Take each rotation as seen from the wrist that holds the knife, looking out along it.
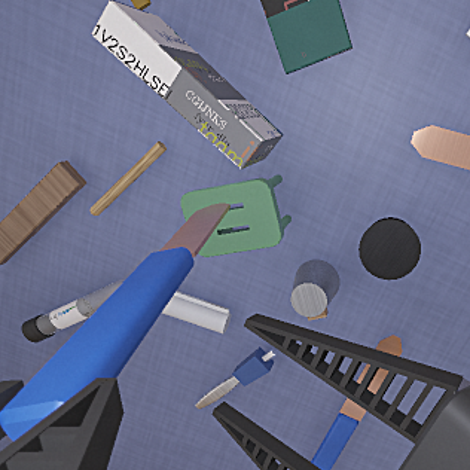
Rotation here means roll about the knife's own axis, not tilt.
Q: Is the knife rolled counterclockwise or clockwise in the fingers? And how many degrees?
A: Counterclockwise, 9°
